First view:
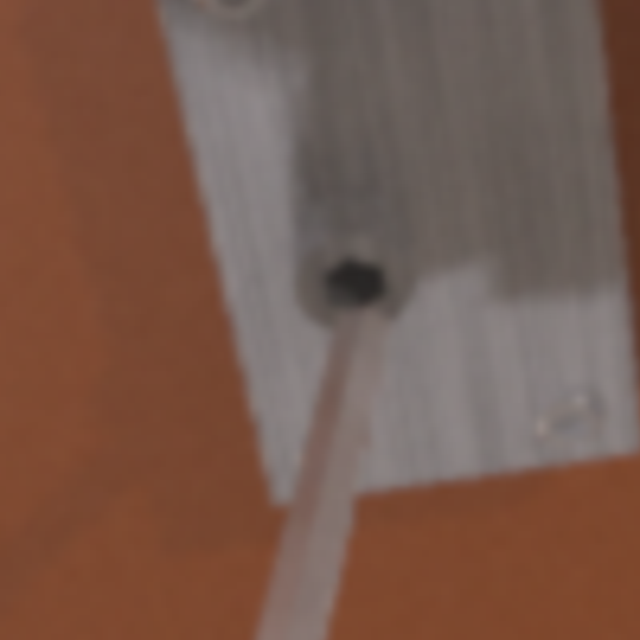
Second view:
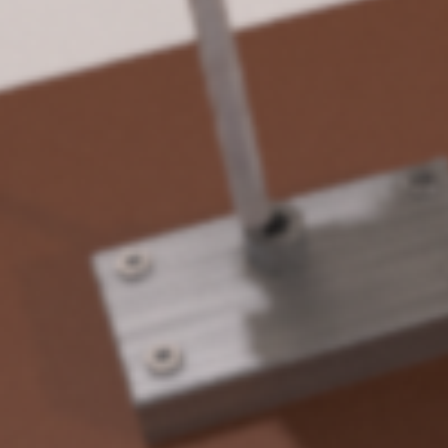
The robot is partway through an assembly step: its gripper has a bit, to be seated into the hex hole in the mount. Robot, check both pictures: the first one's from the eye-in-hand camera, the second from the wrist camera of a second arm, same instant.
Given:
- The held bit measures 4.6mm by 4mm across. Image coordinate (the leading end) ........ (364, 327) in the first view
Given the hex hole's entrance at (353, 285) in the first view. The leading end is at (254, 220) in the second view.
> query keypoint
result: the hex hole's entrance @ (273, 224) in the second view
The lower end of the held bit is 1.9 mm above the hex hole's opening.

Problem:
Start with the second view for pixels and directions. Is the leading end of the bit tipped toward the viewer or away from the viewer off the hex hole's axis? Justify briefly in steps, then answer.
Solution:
Leading end at (254, 220)
30 mm back along its center line: (210, 19)
If it were straight, that would be at (220, 42)
The difference has a component of 28.3 px away from the viewer
At about 4.92 px/mm, that's 28.3 / 4.92 = 5.8 mm
Its tail end leans asin(5.8 / 30) = 11° that way, so its leading end points toward the viewer
Answer: Toward
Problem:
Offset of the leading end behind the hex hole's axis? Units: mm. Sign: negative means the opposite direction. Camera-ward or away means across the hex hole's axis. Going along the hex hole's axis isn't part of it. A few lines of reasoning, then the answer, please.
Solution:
The second view: leading end at (254, 220), hex hole at (273, 224)
The first view: leading end at (364, 327), hex hole at (353, 285)
Let g be the gap along the axis, d the offset away from the second view's camera, and s the offset to the right in the second view
s ≈ -2.4 mm
In the second view it looks 0.9 mm out along the axis: 0.73 g + 0.69 d + 0.01 s = 0.9
In the first view it looks 0.6 mm across the axis (right is positive): -1.0 d + 0.04 s = 0.6
Solving: g = 1.9 mm, d = -0.7 mm
Answer: -0.7
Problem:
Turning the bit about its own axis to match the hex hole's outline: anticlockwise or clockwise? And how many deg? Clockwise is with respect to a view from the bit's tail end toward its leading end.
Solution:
Can't tell exactly from this view: somewhere between 5° anticlockwise and 34° anticlockwise. A closer look or another angle would help.
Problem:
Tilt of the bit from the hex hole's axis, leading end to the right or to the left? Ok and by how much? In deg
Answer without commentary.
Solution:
1° right
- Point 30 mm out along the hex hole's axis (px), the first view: (372, 570)
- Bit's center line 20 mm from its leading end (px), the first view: (319, 517)
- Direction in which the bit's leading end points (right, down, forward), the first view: [0.19, -0.71, 0.67]
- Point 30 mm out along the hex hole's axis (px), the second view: (241, 48)
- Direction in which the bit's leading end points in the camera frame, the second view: [0.12, 0.78, 0.62]
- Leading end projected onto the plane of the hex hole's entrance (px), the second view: (256, 230)
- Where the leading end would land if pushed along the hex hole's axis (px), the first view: (363, 311)
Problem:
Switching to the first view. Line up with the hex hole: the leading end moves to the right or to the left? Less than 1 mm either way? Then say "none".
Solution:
none
